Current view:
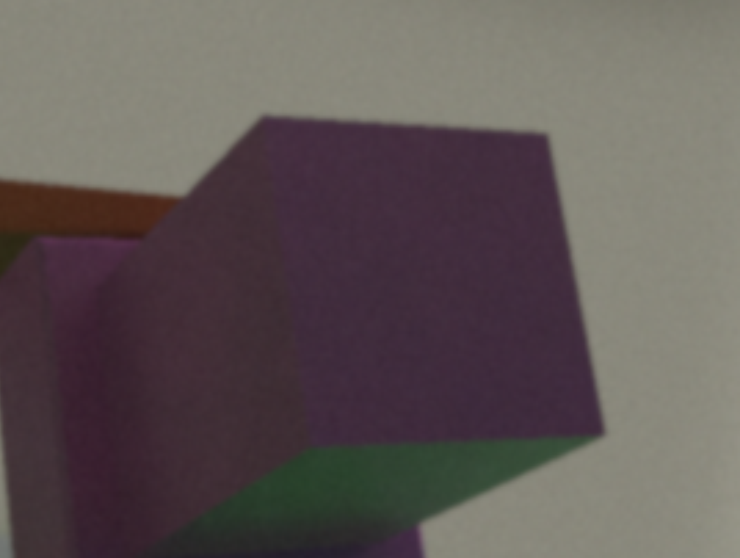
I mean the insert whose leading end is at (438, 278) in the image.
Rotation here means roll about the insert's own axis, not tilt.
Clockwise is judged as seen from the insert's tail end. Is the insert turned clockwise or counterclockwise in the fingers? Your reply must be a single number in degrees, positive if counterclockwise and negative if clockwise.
-18
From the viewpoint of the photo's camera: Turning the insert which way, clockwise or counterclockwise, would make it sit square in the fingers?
Clockwise
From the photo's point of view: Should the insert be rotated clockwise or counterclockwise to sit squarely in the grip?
Clockwise
